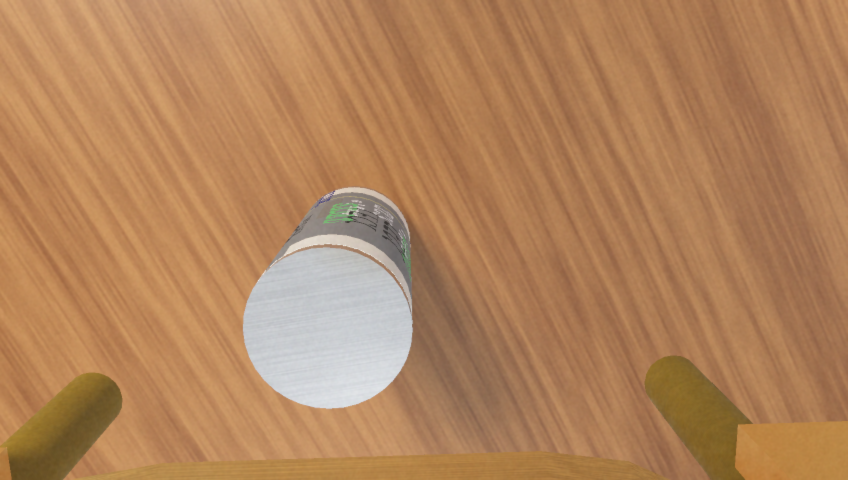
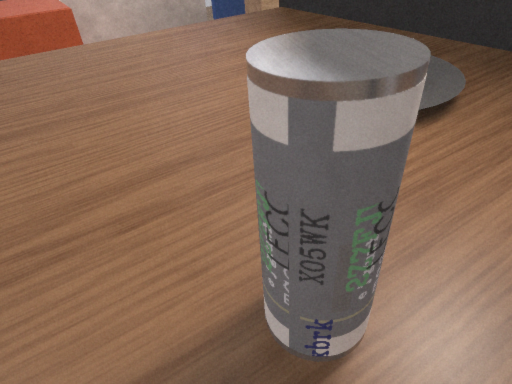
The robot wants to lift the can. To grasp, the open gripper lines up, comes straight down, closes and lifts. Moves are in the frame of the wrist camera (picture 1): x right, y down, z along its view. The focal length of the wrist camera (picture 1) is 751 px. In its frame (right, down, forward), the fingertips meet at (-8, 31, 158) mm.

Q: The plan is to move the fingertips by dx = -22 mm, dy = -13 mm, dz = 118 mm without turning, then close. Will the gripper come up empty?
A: No.

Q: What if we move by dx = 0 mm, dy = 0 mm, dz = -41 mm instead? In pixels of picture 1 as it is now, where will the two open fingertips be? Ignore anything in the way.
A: (19, 450) and (718, 428)

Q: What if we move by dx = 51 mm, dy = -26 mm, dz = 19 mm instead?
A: (373, 266) and (832, 254)
